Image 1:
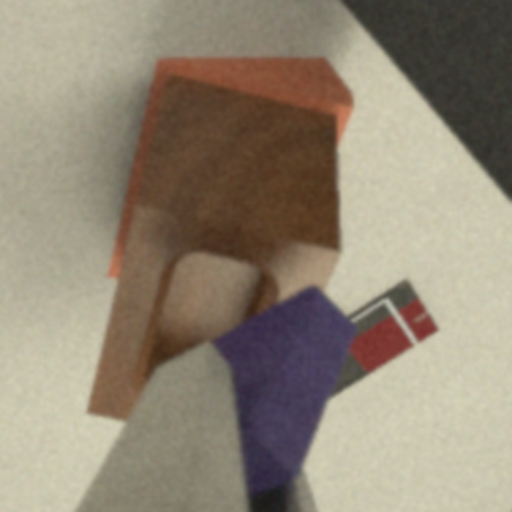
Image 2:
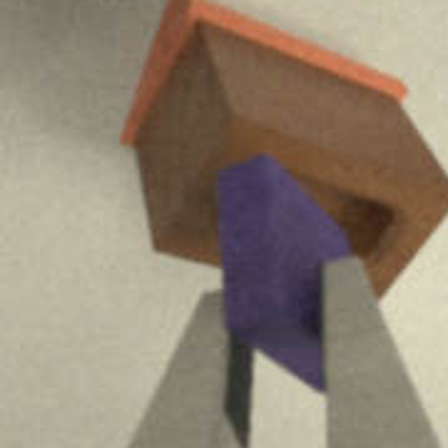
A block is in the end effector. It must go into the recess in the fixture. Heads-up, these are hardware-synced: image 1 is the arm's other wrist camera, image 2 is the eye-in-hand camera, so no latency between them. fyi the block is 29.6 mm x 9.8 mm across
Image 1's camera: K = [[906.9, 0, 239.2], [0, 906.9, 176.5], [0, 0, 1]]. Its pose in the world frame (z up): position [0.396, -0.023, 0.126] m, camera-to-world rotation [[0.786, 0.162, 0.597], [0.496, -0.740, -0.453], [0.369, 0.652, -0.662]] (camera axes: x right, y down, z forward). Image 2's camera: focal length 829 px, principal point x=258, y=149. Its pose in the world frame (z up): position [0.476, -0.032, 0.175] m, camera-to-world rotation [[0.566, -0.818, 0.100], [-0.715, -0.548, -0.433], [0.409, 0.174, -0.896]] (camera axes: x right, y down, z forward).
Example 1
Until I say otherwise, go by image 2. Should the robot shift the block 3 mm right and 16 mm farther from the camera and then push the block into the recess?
No. Swing the block's back end 13° right and 12° closer to the camera, pivoting on its leading end. Twist it 28° counterclockwise, as seen from its back end. Then make that move, and slide it straight in.

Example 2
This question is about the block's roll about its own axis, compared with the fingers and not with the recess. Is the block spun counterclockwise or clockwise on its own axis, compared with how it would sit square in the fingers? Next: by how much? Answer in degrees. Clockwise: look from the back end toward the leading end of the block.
13° counterclockwise

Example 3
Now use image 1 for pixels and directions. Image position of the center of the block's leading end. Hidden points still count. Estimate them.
x=268, y=341

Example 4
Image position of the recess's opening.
x=201, y=340

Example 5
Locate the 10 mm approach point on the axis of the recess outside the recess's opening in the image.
x=195, y=388

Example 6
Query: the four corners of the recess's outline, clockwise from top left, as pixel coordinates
x=179, y=257, x=273, y=278, x=221, y=412, x=139, y=395

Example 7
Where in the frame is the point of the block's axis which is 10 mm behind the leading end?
x=245, y=387

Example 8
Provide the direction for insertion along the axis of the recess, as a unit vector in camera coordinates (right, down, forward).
[0.06, -0.61, 0.79]

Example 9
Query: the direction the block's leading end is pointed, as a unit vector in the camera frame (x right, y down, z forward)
[0.35, -0.52, 0.78]

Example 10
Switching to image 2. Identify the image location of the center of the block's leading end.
x=284, y=204

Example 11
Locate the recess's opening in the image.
x=312, y=223

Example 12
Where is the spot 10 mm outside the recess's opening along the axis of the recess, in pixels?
x=327, y=259

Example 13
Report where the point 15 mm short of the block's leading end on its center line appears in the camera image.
x=293, y=282

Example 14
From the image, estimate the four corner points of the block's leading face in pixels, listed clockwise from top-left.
x=219, y=171, x=265, y=152, x=343, y=233, x=301, y=248

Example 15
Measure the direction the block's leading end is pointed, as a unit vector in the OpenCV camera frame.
[-0.07, -0.78, 0.63]

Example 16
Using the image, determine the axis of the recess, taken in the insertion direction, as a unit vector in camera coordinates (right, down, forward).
[-0.22, -0.57, 0.79]

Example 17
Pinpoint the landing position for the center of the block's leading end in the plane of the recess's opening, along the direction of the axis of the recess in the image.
x=271, y=170

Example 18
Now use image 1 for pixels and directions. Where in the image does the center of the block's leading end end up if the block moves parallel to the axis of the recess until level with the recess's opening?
x=271, y=295
